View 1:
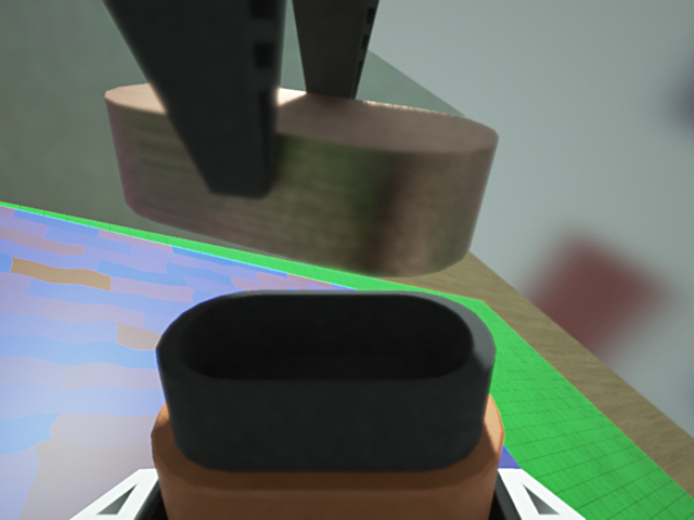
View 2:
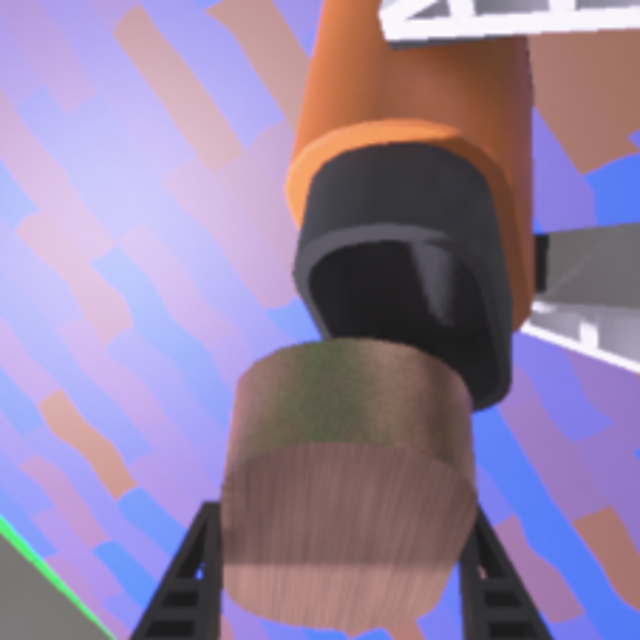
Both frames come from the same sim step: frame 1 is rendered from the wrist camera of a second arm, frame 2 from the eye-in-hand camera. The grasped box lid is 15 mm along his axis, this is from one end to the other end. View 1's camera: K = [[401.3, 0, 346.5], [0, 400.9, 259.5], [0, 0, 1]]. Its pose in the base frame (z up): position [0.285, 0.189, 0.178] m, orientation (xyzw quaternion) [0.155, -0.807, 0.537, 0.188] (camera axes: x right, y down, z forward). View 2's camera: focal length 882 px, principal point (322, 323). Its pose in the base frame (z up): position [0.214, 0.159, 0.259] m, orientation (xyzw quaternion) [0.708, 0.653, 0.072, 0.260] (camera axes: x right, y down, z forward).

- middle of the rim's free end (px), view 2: (409, 336)
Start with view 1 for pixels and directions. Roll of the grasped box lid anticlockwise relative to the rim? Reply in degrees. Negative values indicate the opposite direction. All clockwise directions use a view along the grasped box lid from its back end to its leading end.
-20
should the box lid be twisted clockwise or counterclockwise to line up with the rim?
counterclockwise
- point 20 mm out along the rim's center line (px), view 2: (398, 459)
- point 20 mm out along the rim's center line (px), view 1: (325, 204)
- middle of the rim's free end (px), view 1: (327, 329)
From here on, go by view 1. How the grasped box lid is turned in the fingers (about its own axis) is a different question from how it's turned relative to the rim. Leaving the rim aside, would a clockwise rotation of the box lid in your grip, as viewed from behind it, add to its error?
Yes
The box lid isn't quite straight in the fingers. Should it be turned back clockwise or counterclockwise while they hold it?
It should be turned back counterclockwise, 5 degrees.
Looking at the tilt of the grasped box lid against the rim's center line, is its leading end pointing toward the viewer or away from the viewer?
away
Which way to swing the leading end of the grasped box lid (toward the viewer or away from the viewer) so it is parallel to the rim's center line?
toward
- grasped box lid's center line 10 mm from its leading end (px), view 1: (298, 143)
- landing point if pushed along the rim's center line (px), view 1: (301, 300)
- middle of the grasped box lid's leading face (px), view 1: (297, 206)
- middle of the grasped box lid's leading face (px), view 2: (343, 456)
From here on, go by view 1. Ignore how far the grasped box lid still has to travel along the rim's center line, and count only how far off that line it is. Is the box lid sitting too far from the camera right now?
Yes
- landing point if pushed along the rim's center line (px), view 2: (355, 356)
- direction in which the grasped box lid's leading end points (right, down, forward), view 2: [0.04, -0.76, 0.64]
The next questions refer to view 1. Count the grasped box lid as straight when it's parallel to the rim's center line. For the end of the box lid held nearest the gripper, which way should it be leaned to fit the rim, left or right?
left
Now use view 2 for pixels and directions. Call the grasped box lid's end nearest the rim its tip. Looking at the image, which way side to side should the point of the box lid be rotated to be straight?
Right
